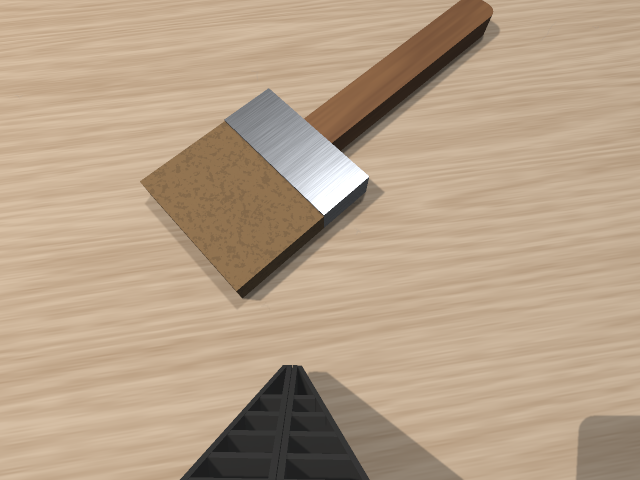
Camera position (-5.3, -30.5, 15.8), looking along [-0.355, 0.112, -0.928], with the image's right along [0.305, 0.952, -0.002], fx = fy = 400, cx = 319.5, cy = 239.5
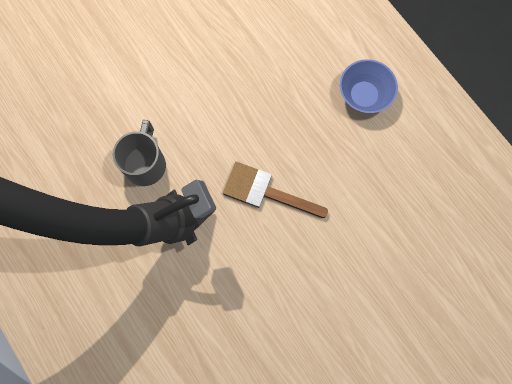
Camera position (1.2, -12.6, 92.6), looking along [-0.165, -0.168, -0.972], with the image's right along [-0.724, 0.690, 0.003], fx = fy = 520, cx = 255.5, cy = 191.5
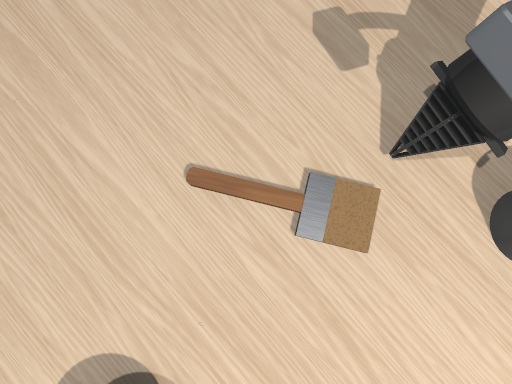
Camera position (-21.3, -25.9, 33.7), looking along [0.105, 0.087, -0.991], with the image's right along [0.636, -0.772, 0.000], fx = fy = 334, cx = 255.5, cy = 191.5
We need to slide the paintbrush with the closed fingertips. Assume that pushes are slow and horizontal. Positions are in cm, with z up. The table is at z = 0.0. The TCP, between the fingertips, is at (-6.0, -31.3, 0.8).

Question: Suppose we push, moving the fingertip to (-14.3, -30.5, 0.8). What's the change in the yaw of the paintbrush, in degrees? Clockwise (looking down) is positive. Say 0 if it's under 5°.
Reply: 17
